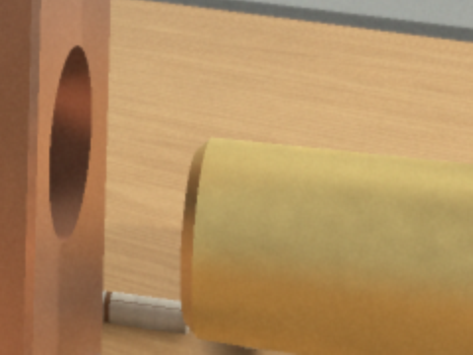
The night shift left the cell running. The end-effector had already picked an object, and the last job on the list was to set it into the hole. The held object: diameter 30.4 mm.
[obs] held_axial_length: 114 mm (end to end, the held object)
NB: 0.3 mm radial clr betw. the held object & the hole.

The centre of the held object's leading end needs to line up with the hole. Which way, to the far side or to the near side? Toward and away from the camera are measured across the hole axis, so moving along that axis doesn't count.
Near side
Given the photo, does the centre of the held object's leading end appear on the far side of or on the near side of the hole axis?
Far side
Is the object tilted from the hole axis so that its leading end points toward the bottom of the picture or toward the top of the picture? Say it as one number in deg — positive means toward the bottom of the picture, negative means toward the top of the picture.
0
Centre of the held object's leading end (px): (192, 235)
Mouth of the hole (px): (71, 142)
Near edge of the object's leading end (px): (181, 236)
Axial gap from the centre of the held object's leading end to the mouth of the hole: 19.4 mm
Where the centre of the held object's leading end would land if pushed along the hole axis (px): (69, 219)
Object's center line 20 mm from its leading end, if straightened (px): (329, 252)
